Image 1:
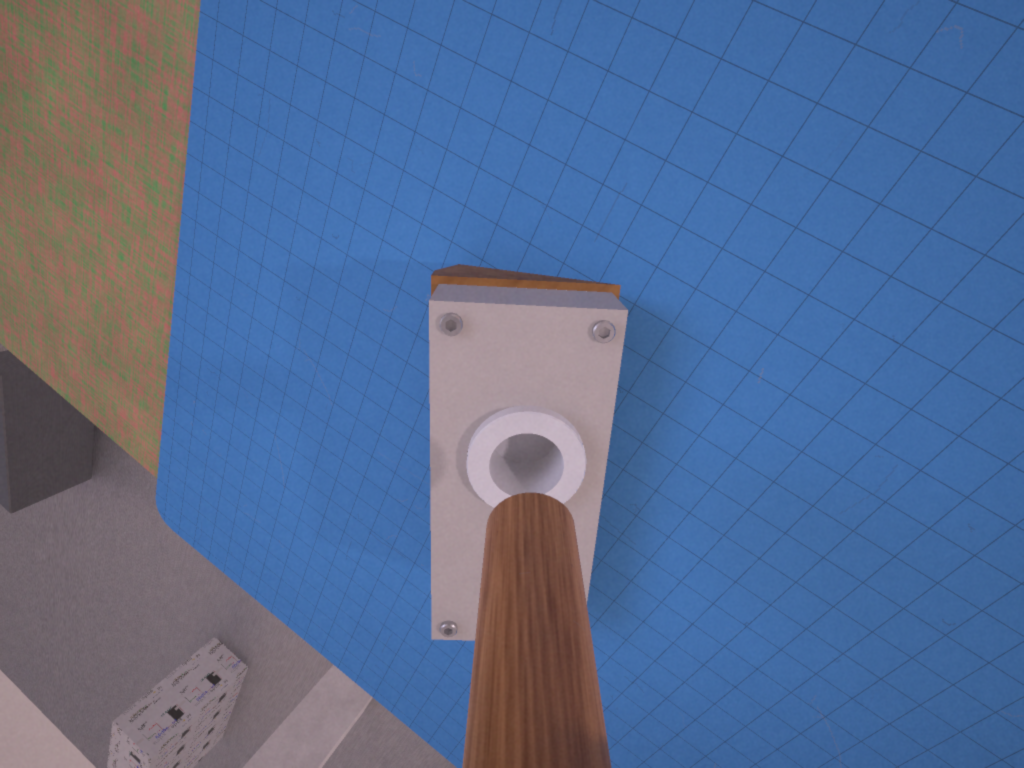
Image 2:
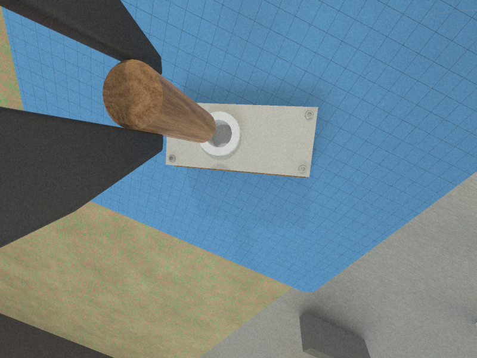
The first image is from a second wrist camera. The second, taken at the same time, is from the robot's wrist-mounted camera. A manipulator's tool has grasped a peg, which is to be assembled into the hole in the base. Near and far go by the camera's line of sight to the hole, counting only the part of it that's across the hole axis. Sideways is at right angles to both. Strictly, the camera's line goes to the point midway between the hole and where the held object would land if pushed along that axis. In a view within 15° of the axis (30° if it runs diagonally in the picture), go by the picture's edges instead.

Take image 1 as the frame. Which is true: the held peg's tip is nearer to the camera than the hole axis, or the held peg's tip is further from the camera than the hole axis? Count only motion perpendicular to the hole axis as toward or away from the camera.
Nearer
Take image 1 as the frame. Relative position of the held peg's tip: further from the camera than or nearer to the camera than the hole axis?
Nearer
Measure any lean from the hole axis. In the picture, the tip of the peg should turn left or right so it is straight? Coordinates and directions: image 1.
left
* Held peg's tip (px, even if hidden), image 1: [530, 526]
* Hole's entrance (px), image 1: [526, 466]
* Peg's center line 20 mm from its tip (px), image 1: [532, 598]
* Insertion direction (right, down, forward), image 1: [-0.01, -0.38, 0.93]
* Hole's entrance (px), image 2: [218, 133]
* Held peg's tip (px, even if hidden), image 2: [200, 127]
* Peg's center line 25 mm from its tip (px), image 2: [183, 118]
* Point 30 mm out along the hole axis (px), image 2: [206, 126]
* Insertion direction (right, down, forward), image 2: [0.16, -0.11, 0.98]
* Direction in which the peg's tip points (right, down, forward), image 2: [0.16, -0.14, 0.98]
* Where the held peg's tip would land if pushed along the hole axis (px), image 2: [213, 134]
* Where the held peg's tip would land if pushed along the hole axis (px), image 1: [525, 455]
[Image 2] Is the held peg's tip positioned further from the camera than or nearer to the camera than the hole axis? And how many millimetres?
2.8 mm further
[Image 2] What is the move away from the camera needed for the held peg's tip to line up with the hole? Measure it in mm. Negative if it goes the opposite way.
-2.8
